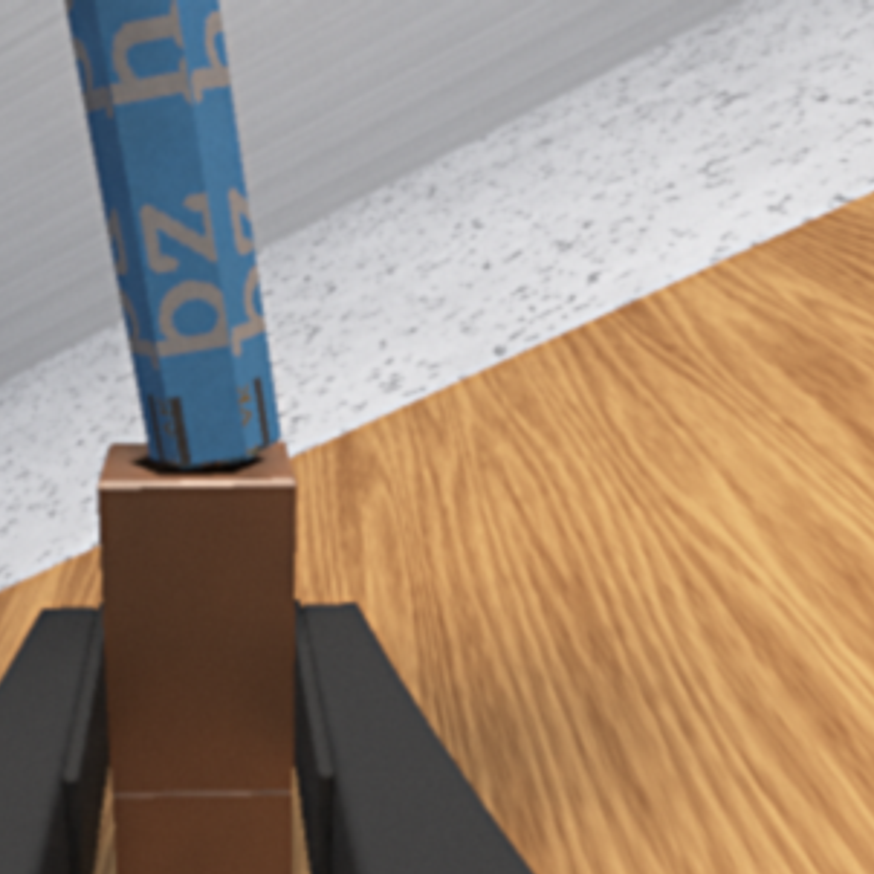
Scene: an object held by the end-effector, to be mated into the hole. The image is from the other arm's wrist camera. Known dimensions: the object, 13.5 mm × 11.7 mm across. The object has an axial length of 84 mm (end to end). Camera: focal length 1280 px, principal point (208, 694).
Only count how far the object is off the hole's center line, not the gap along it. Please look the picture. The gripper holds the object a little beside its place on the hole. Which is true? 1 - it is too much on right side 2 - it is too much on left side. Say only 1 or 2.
1

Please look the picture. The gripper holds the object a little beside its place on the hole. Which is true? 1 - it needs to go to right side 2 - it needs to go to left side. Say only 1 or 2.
2

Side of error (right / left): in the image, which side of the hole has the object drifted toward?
Right

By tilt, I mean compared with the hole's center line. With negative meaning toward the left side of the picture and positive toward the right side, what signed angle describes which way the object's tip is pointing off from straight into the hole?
+9°

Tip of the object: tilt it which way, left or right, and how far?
9° to the left
